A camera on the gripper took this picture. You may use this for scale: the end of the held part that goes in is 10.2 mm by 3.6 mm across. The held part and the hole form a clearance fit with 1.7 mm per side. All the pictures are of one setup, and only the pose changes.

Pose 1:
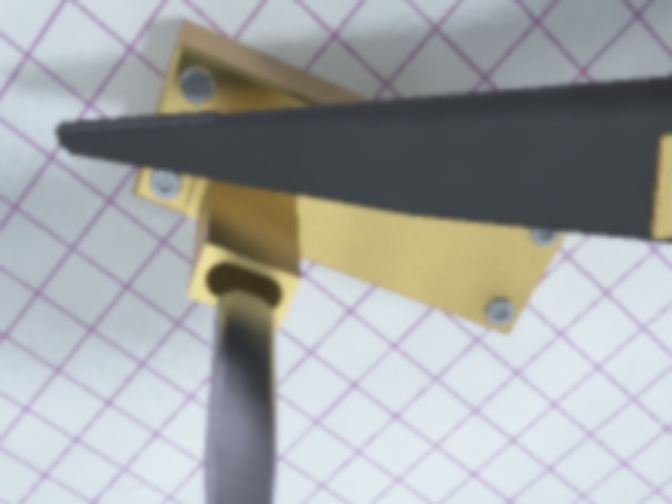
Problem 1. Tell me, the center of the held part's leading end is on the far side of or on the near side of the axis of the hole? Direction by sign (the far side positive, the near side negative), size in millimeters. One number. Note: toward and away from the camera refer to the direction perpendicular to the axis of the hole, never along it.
+0.2
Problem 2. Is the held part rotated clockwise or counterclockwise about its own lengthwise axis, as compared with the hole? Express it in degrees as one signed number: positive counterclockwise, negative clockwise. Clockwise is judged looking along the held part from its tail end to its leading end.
0
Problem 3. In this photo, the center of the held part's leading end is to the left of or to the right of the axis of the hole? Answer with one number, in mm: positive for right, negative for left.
+0.5
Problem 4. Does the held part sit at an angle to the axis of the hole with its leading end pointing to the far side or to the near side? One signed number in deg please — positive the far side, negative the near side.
0
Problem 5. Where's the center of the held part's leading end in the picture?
(246, 299)

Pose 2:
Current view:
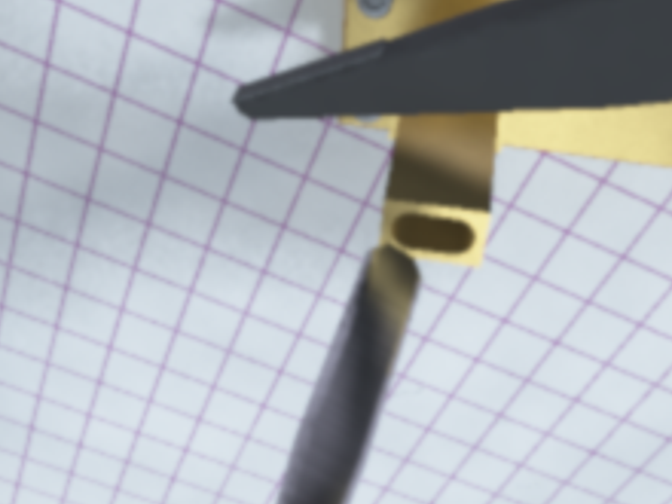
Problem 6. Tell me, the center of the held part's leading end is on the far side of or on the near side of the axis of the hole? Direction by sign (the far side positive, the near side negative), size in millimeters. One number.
+3.1
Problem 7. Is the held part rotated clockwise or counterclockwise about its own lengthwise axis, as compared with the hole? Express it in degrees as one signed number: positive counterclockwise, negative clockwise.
-24
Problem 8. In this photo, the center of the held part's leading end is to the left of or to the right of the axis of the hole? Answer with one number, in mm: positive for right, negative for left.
-4.8
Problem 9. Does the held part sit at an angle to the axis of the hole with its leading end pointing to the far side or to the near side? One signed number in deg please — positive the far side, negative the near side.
+3
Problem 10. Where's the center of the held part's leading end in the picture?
(398, 255)
